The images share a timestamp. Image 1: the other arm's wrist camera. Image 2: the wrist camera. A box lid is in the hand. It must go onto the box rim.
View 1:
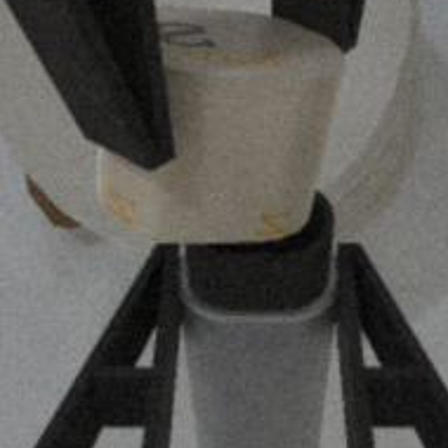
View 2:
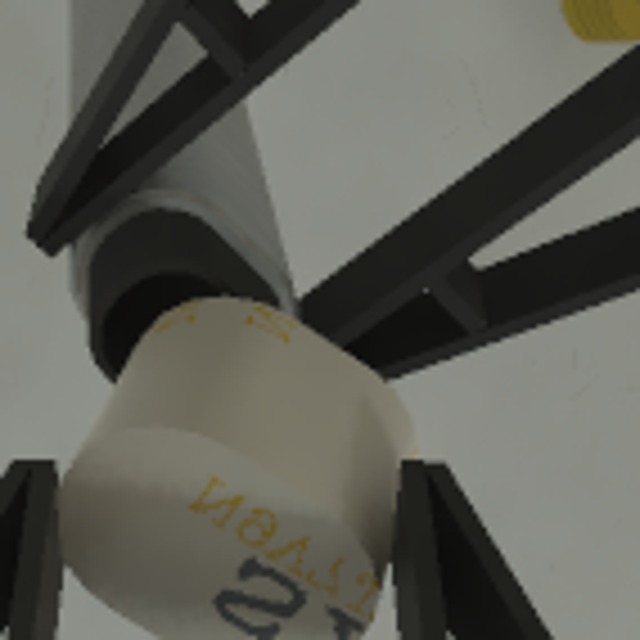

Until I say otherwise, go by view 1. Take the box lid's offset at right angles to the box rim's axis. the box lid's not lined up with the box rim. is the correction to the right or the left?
to the right
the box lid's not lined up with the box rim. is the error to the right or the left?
to the left
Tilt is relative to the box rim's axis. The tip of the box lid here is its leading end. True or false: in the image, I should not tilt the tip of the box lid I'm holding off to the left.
True
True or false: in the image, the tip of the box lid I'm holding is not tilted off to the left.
False
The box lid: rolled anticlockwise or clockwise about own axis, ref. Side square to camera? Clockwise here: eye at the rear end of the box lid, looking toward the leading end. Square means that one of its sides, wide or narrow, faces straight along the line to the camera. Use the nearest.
Anticlockwise
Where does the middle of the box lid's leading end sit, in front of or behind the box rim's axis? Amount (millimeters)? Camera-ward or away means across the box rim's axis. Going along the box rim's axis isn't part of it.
In front, 2 mm
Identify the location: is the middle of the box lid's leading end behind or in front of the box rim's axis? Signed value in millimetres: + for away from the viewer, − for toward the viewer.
-2
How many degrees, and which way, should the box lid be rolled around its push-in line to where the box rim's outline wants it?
18° clockwise.
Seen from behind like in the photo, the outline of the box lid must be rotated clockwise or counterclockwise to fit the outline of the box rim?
clockwise
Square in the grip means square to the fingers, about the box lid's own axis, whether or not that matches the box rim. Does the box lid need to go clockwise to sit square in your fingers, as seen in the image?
No
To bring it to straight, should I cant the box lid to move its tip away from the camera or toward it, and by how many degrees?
Tip away from the camera, 16°
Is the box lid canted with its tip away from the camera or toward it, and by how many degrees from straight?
Tip toward the camera, 16°
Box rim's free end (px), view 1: (258, 217)
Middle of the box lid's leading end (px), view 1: (205, 199)
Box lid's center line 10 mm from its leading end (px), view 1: (217, 117)
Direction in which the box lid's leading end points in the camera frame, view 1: [-0.17, 0.79, 0.59]
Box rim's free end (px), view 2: (193, 357)
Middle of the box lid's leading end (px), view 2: (270, 420)
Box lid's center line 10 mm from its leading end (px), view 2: (240, 493)
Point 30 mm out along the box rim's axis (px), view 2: (221, 574)
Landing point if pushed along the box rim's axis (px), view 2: (263, 387)
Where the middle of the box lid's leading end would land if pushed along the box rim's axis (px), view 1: (207, 231)
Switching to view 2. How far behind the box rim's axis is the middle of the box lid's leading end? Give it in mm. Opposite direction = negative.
4
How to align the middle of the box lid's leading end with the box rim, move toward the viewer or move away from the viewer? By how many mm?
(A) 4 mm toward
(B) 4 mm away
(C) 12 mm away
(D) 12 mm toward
A
